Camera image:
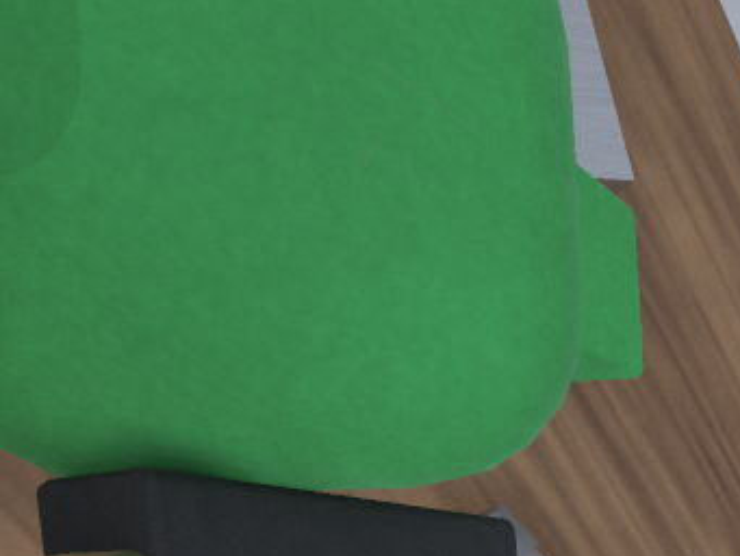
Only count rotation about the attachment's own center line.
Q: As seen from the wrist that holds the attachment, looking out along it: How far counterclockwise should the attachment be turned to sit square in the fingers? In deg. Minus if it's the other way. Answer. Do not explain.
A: -1
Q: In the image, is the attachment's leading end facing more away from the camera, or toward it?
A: away
